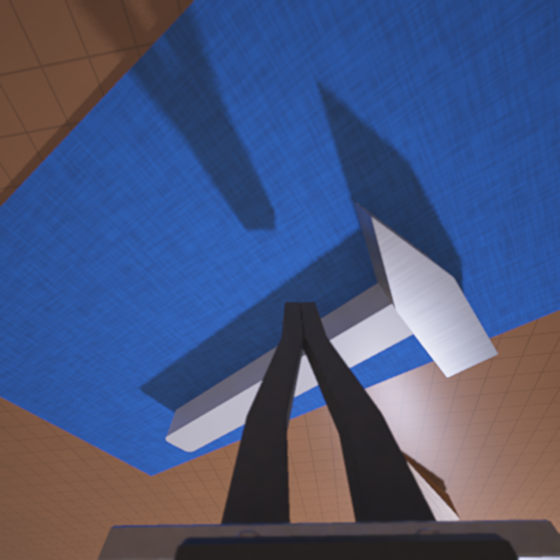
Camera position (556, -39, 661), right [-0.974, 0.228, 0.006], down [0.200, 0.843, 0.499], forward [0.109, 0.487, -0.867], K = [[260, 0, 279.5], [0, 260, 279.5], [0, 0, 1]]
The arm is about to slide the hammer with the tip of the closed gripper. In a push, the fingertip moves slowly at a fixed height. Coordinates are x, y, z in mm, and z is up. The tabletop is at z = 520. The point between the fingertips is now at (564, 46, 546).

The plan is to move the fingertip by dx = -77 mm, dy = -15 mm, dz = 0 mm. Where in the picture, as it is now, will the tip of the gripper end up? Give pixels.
(451, 255)

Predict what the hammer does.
It slides, and turns clockwise by about 35° (seen from above).
